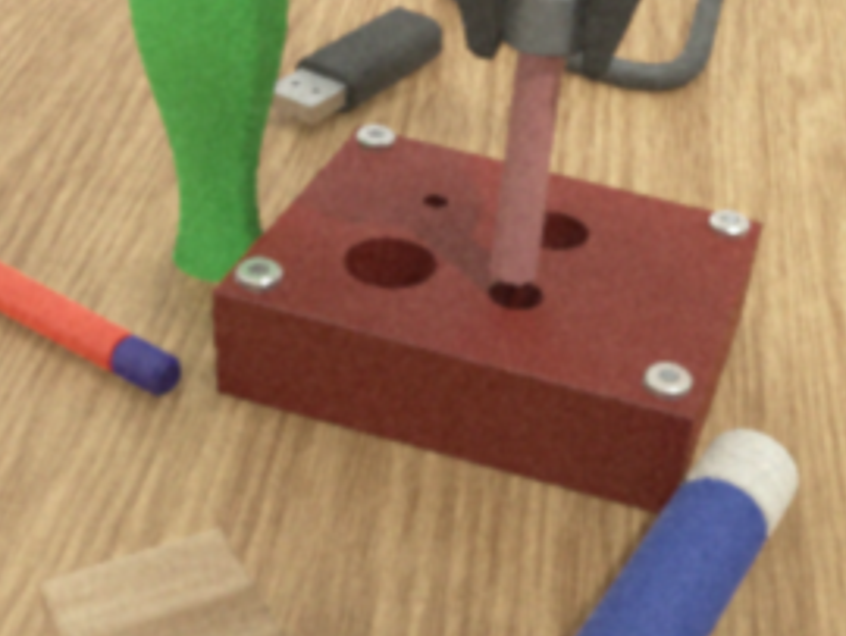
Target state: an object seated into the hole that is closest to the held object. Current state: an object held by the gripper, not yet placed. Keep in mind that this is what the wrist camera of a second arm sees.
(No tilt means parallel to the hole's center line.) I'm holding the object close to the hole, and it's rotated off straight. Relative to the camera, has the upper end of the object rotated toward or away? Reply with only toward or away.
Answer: away
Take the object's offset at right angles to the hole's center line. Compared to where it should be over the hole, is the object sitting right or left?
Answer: left
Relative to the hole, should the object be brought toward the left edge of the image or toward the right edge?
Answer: It should be brought toward the right edge.
